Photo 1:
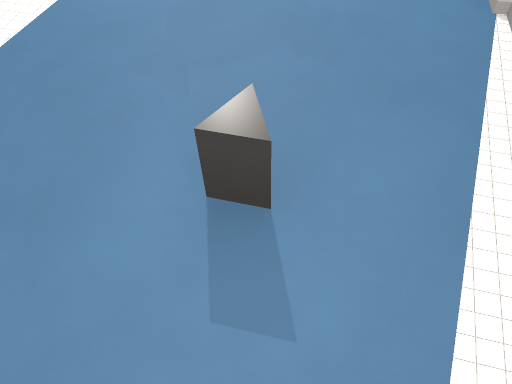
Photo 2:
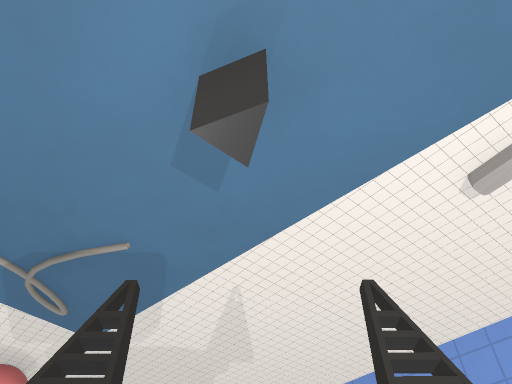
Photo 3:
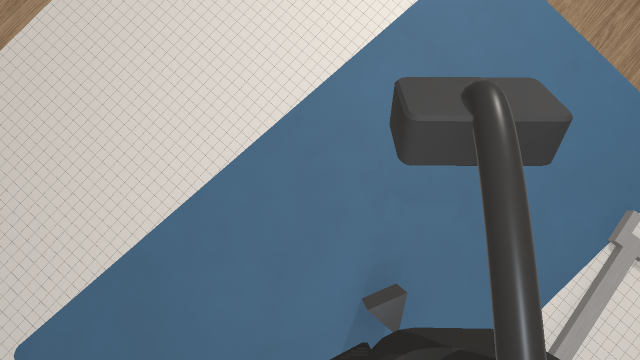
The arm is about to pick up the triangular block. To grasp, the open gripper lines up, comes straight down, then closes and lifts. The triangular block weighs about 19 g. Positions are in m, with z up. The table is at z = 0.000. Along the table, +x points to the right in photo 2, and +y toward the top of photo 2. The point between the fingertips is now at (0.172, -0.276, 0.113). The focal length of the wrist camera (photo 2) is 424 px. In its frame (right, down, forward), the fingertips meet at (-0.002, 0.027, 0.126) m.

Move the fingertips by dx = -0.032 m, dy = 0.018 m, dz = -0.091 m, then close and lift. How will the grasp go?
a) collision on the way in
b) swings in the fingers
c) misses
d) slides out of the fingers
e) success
a
